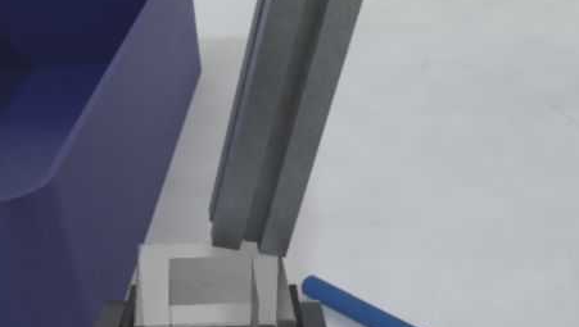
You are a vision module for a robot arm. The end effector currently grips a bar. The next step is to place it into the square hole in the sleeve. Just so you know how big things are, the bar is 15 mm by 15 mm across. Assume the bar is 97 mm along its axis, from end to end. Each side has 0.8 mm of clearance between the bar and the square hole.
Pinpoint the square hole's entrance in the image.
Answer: [212, 279]
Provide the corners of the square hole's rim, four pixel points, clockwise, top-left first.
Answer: [168, 258], [251, 255], [259, 302], [168, 305]
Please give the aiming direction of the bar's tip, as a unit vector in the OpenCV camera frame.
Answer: [-0.24, 0.80, 0.54]
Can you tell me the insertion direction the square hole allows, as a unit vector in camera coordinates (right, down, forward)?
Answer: [-0.02, 0.82, 0.57]
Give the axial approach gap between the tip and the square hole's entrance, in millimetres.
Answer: 2 mm
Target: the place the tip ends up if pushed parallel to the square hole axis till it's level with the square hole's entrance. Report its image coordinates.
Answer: [245, 240]
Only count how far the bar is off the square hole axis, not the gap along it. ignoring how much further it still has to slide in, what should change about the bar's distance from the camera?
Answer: make it closer
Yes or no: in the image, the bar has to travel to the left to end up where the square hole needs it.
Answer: Yes
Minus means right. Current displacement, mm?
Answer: -7 mm
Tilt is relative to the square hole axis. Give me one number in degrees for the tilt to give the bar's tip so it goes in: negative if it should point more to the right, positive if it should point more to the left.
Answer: -12°
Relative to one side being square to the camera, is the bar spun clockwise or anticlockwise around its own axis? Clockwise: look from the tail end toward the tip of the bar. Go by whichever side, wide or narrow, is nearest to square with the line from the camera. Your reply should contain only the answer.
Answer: anticlockwise
